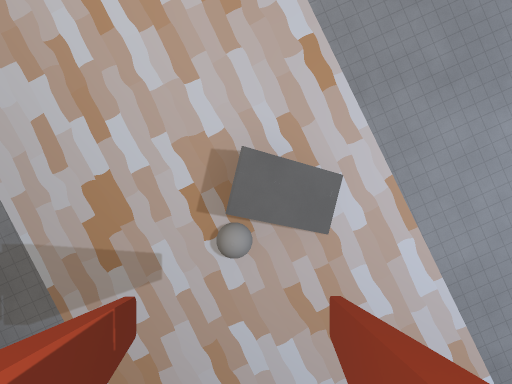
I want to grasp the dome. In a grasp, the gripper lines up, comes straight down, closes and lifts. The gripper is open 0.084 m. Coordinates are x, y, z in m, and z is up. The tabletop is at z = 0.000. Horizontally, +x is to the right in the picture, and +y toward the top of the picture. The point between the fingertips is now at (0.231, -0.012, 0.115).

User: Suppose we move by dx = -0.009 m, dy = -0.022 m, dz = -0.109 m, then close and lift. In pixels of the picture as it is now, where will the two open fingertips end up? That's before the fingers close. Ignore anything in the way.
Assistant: (184, 277) and (282, 276)

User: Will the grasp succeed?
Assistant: No

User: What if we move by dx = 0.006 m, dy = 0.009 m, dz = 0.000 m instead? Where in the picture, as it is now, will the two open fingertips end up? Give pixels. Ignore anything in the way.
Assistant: (149, 294) and (342, 294)

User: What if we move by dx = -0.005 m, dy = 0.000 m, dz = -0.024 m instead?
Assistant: (148, 292) and (306, 292)

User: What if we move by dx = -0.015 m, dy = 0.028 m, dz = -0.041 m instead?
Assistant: (143, 234) and (285, 234)

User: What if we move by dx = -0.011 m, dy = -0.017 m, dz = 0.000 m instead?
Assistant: (110, 353) and (302, 352)
